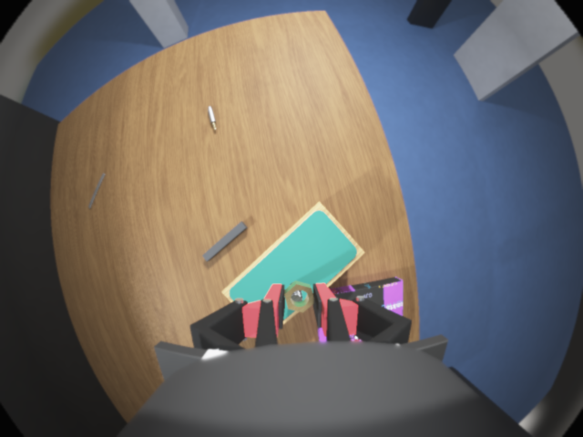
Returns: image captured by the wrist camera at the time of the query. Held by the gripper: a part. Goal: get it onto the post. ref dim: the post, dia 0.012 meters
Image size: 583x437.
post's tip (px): (295, 301)
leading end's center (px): (298, 294)
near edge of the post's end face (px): (294, 294)
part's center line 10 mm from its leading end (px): (299, 298)
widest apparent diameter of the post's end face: 15 px
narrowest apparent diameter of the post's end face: 13 px
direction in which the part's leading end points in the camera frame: [-0.07, 0.02, 1.00]
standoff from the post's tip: 8.2 mm
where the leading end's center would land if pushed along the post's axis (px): (298, 290)
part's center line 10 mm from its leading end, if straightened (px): (298, 298)

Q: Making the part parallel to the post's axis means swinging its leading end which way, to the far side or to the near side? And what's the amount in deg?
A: 0°

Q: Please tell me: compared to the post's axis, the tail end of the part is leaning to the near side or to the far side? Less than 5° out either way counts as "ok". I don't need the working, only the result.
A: ok

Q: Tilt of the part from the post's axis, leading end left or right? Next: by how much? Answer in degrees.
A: left, 4°

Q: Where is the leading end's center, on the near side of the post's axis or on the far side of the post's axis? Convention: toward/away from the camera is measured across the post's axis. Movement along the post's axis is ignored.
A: near side

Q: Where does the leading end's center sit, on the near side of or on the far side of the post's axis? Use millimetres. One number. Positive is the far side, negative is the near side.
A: -8.7
